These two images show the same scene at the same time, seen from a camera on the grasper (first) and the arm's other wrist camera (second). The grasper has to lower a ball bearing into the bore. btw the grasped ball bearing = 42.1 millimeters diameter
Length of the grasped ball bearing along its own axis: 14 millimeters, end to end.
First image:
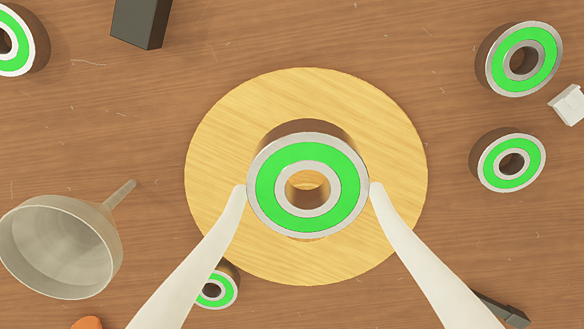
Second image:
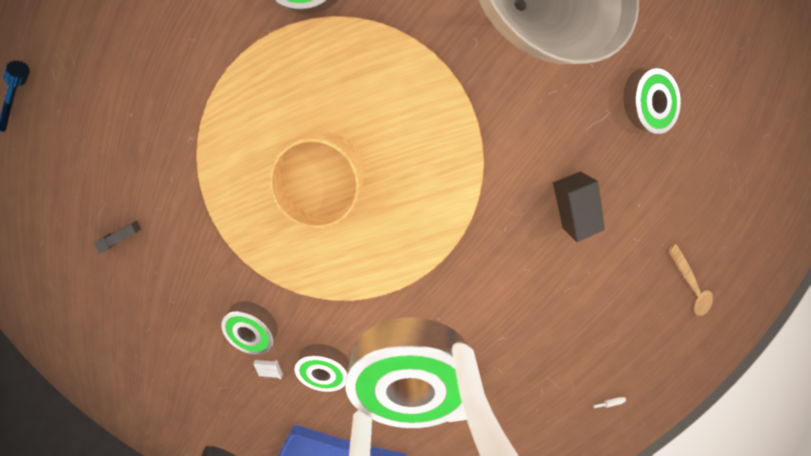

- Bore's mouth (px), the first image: x=306, y=214
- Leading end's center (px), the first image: x=306, y=171
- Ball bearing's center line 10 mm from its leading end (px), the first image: x=307, y=184
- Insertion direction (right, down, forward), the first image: [0.03, -0.39, 0.92]
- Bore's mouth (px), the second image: x=312, y=185
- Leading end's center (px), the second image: x=411, y=363
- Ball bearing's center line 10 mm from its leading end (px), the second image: x=410, y=385
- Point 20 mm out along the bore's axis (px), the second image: x=301, y=198
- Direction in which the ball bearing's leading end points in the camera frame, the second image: [0.04, -0.38, 0.92]
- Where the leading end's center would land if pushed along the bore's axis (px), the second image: x=406, y=263
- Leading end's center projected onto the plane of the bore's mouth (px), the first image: x=305, y=120
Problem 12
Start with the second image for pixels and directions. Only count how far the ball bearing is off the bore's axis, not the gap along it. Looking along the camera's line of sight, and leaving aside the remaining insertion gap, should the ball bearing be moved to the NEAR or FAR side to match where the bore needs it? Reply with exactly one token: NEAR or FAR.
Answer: NEAR
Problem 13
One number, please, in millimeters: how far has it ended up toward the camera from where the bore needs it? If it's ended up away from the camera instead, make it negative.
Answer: -29 mm
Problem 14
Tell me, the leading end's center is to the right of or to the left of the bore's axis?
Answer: Right
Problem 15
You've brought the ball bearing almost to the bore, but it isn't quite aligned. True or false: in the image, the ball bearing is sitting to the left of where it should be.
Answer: False
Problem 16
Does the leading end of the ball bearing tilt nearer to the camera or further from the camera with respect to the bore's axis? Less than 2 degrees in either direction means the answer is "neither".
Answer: neither
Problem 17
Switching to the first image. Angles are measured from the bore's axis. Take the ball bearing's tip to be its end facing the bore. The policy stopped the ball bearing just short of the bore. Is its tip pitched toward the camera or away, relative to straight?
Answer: Its tip is pitched toward the camera.
